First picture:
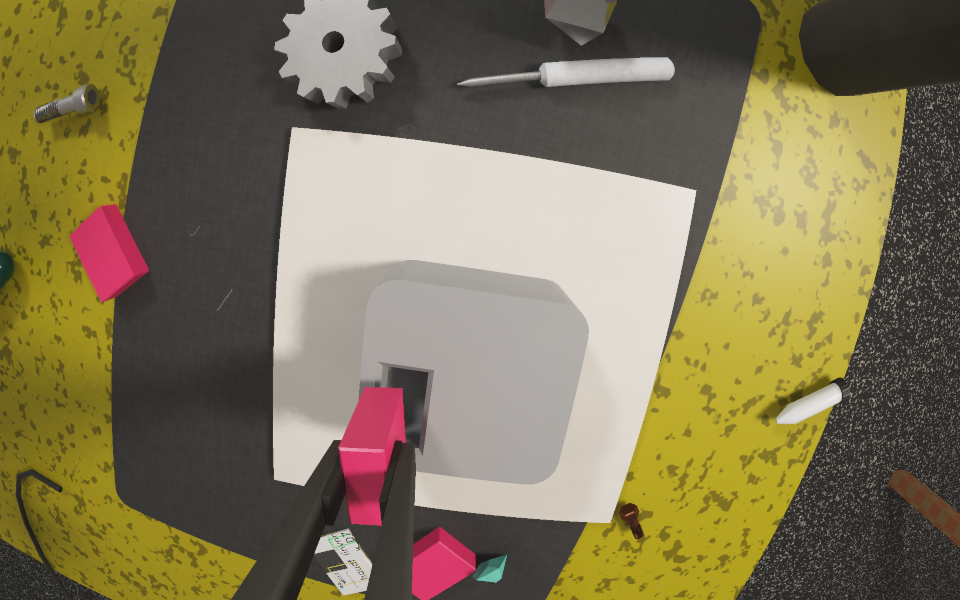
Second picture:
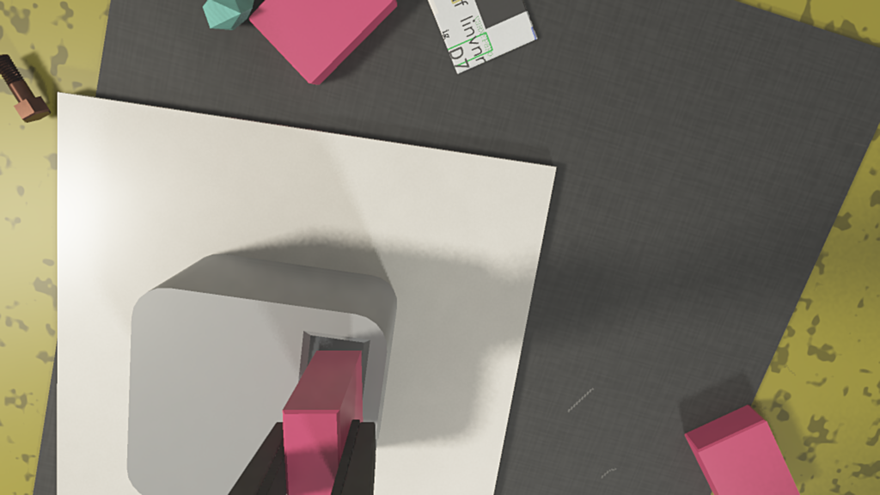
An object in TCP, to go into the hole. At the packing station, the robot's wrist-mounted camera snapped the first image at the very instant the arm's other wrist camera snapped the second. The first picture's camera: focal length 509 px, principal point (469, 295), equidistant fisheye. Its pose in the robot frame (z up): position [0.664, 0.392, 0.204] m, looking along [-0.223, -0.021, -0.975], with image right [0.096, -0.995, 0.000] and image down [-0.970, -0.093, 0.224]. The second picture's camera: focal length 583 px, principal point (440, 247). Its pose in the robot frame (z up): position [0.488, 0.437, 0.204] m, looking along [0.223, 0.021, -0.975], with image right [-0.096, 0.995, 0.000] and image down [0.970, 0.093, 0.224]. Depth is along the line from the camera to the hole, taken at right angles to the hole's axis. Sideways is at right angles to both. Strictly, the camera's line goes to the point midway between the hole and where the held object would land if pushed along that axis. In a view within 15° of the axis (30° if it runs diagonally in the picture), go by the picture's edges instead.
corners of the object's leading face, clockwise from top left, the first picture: (367, 388), (400, 388), (404, 454), (373, 453)
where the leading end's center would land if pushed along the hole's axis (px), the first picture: (389, 413)
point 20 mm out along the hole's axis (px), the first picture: (393, 435)
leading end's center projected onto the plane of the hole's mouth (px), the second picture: (344, 384)
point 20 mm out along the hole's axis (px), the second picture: (318, 420)
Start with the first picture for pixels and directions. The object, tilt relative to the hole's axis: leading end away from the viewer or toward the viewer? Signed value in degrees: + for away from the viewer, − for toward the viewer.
-3
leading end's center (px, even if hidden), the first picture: (386, 422)
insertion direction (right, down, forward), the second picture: [0.00, -0.22, 0.97]
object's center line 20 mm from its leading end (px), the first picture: (377, 451)
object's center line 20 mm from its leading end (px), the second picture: (329, 425)
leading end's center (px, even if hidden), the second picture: (340, 394)
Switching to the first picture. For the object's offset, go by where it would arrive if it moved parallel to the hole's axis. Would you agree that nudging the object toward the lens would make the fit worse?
No
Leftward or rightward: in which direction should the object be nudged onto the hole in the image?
Rightward
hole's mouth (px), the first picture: (400, 410)
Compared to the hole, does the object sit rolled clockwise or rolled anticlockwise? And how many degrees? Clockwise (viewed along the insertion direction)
8° anticlockwise
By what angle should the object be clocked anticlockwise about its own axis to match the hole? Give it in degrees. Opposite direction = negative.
-8
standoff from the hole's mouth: 7 mm
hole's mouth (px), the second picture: (330, 388)
